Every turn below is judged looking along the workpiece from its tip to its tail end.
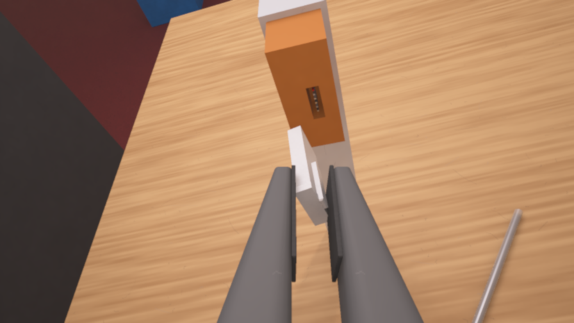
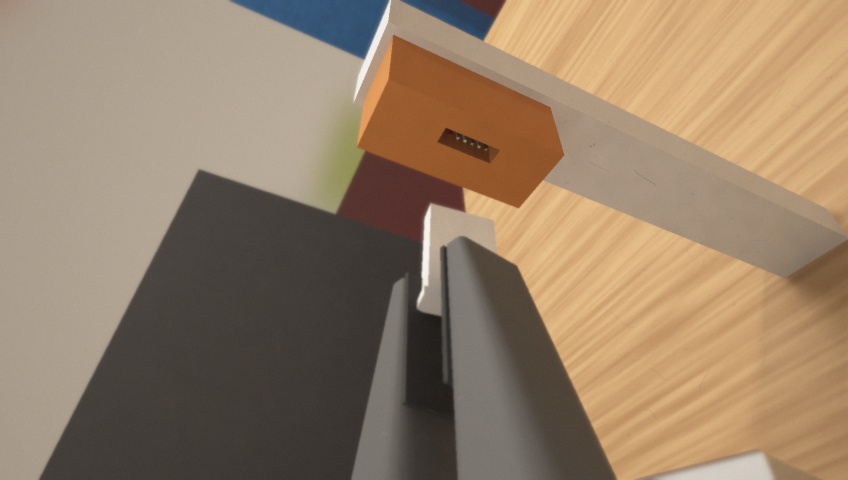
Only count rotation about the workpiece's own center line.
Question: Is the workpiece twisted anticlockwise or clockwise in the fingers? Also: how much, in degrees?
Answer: clockwise, 23 degrees
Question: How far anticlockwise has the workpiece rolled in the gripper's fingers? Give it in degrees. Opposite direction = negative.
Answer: -23
